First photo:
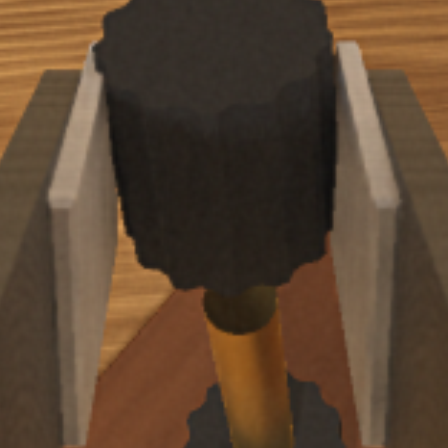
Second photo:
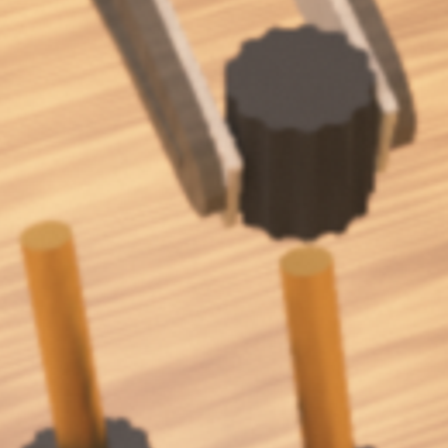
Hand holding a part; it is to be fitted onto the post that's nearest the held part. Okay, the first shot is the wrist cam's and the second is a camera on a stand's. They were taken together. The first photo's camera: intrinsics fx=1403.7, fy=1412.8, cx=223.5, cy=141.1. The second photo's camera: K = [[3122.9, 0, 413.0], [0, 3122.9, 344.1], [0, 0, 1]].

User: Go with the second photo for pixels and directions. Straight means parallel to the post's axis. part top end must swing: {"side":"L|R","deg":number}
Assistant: {"side":"L","deg":5}
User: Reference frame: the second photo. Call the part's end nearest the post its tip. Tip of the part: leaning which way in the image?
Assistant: Left
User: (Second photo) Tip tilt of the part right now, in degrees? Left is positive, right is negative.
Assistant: +5°
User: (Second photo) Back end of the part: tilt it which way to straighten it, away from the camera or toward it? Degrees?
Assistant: Away from the camera, 15°
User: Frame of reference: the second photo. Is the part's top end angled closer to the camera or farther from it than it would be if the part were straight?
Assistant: It's angled closer to the camera.
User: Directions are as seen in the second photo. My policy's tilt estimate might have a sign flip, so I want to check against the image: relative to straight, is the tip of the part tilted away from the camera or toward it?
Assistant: The tip is tilted away from the camera.
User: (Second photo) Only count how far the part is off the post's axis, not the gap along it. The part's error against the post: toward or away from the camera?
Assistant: Toward
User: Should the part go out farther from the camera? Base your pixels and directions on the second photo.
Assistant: Yes
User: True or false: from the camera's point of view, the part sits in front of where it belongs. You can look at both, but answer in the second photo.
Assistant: True
